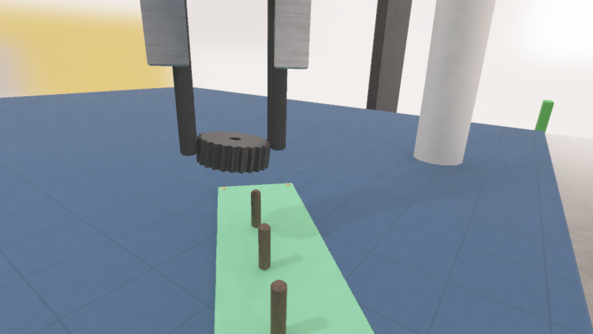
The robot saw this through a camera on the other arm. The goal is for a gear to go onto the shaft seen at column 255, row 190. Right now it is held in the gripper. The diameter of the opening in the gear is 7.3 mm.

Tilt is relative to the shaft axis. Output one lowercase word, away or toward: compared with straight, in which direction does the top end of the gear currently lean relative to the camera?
away
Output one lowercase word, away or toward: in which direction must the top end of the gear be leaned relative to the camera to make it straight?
toward
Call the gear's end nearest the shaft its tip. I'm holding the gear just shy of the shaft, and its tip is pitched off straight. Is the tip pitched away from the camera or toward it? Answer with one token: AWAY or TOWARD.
TOWARD
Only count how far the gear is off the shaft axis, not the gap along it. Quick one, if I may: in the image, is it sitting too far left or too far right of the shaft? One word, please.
left
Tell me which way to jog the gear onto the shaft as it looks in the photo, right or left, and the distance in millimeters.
Right, 14 millimeters
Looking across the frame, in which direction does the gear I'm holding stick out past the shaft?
To the left.
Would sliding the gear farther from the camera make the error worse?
No
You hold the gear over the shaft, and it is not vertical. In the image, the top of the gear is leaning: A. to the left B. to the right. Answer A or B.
B
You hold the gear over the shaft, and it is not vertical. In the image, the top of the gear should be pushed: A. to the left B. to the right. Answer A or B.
A
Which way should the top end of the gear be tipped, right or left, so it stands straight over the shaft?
It should be tipped left.
